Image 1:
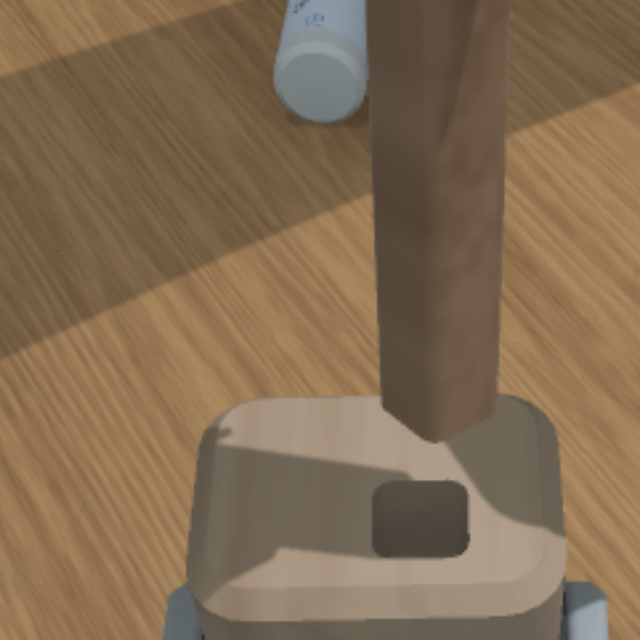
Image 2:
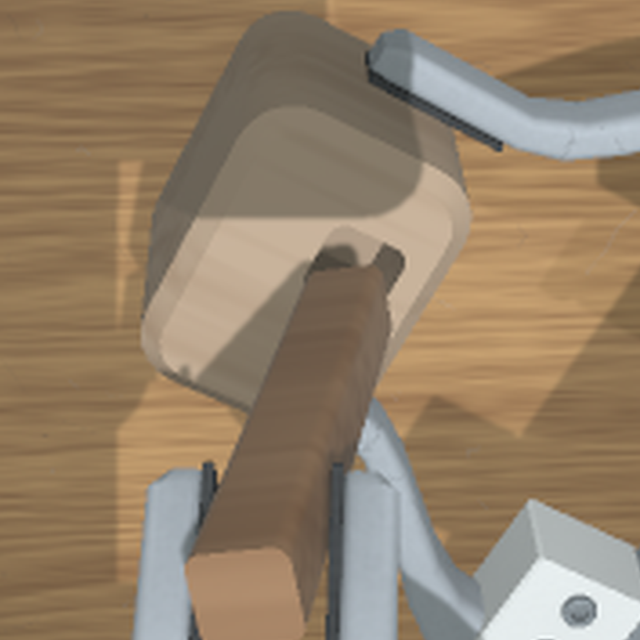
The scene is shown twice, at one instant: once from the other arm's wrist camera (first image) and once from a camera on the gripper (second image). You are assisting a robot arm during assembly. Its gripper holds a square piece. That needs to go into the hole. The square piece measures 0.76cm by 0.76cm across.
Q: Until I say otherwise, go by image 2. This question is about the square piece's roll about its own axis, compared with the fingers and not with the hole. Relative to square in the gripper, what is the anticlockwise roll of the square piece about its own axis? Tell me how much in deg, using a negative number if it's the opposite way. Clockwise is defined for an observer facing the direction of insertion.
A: 10
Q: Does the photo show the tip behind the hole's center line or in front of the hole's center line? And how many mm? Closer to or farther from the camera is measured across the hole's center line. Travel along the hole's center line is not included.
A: 3 mm in front
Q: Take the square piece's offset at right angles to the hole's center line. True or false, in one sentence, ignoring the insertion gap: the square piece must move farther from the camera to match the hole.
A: True, it must move farther from the camera.
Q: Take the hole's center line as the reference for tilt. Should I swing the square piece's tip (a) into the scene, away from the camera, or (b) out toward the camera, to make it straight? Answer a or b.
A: b
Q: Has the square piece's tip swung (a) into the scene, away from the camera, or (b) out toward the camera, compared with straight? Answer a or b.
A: a
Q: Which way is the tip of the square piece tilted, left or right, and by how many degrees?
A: Right, 9 degrees
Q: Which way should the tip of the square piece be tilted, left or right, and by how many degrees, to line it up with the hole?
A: Left, 9 degrees
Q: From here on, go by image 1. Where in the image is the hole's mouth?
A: (420, 518)
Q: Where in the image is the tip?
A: (439, 406)
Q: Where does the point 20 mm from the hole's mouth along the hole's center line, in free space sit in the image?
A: (410, 365)
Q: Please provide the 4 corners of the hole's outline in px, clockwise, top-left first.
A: (372, 481), (467, 479), (470, 557), (370, 559)
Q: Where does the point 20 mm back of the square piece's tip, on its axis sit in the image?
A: (438, 185)
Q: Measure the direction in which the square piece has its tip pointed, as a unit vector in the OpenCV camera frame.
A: [-0.02, 0.71, 0.71]
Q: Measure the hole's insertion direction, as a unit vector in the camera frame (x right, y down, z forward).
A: [0.00, 0.55, 0.84]
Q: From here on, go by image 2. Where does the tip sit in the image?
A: (348, 305)
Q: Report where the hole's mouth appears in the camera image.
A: (354, 272)
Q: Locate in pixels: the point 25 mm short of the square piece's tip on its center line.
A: (311, 412)
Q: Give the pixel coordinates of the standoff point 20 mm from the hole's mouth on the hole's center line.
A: (363, 370)
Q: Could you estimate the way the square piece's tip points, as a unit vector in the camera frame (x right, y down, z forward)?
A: [0.11, -0.47, 0.88]
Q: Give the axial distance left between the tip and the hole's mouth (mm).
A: 13
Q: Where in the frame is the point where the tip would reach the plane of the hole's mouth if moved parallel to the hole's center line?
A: (343, 247)
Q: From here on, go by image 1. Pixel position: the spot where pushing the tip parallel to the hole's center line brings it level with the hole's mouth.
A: (442, 498)
